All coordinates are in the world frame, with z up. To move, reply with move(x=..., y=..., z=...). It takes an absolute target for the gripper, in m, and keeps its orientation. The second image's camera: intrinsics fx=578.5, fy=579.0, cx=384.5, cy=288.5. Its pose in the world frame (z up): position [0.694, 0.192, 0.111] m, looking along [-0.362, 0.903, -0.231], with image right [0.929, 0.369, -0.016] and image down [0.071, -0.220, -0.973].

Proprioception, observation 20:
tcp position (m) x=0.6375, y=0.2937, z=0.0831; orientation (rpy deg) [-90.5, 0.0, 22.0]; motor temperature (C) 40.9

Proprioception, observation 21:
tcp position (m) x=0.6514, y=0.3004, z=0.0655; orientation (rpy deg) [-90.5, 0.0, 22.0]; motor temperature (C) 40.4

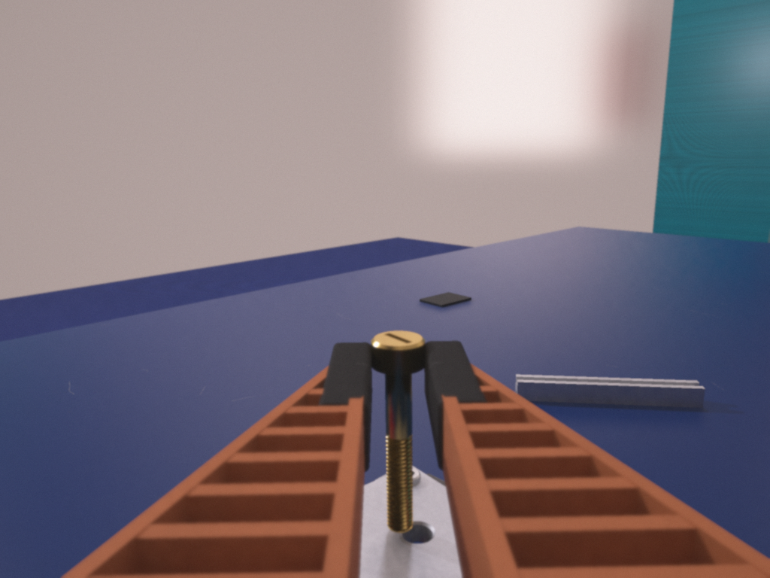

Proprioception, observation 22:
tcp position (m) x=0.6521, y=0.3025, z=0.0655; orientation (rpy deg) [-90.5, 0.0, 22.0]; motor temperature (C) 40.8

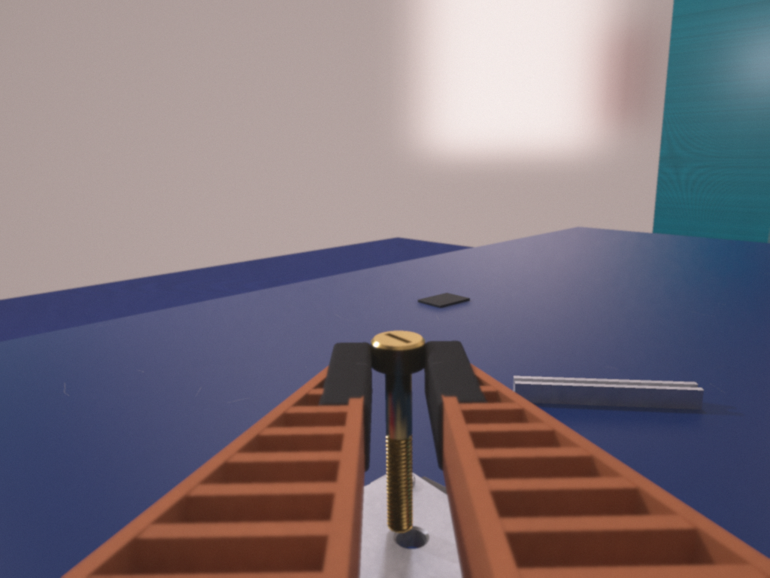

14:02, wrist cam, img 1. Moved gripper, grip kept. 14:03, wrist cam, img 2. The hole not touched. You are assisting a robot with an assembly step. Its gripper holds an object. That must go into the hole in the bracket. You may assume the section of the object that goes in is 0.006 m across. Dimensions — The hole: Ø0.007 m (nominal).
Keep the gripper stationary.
move(x=0.6521, y=0.3025, z=0.0655)

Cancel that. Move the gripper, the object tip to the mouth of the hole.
move(x=0.6550, y=0.3017, z=0.0638)

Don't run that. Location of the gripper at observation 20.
x=0.6375, y=0.2937, z=0.0831

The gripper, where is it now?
x=0.6521, y=0.3025, z=0.0655

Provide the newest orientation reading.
[-90.5, 0.0, 22.0]
